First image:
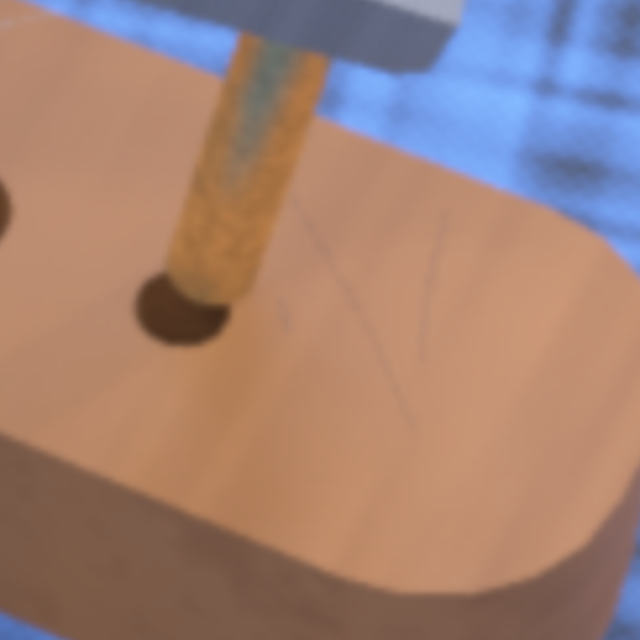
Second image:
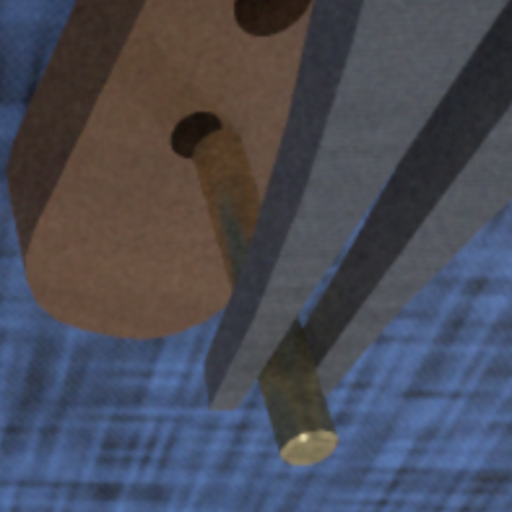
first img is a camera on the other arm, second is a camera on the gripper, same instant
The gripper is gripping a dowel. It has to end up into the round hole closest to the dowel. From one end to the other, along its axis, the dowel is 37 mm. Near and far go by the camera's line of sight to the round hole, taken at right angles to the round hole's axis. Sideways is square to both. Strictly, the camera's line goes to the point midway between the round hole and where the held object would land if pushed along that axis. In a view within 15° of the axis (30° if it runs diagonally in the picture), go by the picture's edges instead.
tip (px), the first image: [209, 272]
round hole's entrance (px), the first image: [182, 307]
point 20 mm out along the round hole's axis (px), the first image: [196, 51]
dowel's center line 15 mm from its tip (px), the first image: [274, 82]
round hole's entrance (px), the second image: [196, 135]
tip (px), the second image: [216, 146]
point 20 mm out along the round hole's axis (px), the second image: [243, 261]
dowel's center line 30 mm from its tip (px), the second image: [290, 387]
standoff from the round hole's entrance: 0.5 mm
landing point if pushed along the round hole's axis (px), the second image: [215, 144]
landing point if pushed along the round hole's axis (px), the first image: [209, 277]
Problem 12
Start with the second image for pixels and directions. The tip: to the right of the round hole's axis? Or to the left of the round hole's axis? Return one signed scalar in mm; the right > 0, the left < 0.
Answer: +1.3
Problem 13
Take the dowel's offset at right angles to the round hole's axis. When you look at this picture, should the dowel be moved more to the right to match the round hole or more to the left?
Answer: left
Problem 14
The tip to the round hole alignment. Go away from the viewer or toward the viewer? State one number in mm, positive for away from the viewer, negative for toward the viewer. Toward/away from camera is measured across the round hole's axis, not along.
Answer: -1.9
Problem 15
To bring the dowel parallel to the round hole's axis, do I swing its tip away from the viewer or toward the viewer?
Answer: away
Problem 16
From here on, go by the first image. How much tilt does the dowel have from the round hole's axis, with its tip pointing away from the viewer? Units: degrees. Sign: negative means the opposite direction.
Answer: -1
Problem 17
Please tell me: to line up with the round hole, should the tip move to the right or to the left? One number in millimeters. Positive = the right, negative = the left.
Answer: -1.3
